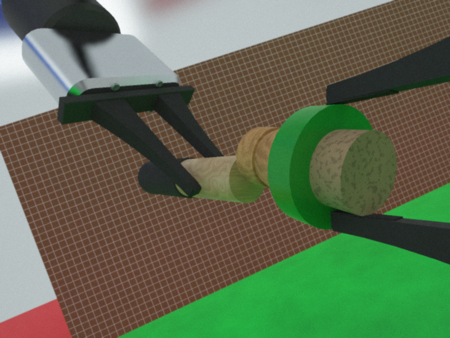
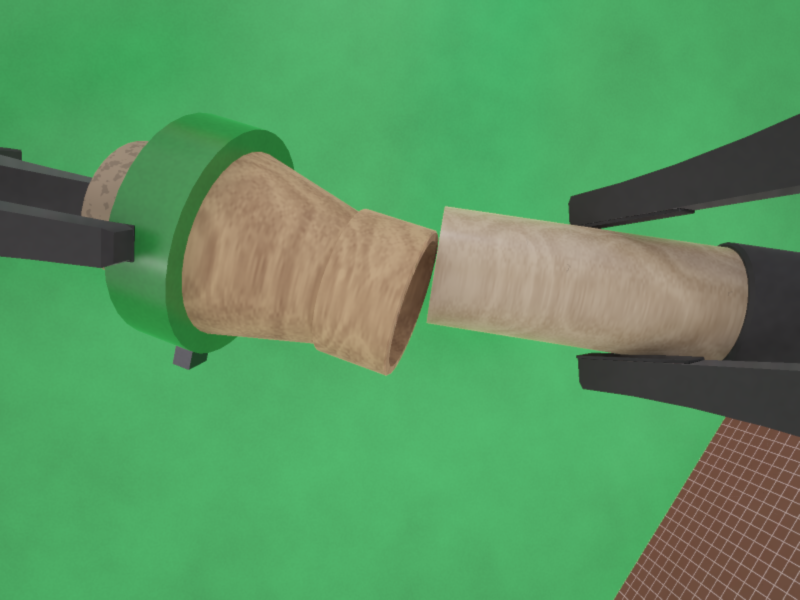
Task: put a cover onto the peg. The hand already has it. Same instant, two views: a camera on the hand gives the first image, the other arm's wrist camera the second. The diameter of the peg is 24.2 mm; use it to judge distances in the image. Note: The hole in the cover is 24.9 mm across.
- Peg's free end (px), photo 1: [248, 178]
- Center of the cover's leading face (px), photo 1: [260, 155]
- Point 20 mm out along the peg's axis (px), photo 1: [277, 179]
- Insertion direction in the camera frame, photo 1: [-0.60, 0.01, 0.80]
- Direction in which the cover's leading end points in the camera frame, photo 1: [-0.48, -0.13, 0.87]
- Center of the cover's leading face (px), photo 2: [413, 304]
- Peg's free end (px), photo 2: [435, 265]
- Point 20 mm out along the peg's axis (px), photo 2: [340, 250]
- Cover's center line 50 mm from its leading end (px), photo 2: [183, 225]
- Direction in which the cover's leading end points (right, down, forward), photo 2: [0.93, 0.32, -0.17]
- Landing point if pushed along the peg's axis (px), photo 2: [428, 306]
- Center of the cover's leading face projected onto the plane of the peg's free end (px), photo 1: [256, 156]

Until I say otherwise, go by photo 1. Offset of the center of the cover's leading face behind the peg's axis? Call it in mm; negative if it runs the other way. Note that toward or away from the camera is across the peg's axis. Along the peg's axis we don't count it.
+5.8

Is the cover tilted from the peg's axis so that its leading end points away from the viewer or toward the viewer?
Away

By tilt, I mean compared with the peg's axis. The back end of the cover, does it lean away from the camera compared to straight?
No

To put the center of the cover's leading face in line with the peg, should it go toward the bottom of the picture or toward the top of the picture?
Down

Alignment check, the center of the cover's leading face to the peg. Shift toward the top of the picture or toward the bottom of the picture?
Down

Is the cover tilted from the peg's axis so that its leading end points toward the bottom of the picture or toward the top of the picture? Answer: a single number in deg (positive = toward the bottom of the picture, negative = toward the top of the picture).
-8

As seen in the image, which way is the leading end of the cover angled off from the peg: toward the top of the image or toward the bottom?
top

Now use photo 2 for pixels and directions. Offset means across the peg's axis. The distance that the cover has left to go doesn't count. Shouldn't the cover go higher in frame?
Yes

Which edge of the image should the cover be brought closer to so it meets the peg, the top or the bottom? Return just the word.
top

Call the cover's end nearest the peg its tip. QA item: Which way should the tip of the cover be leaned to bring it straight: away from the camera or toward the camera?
The tip should be leaned 6° away from the camera.
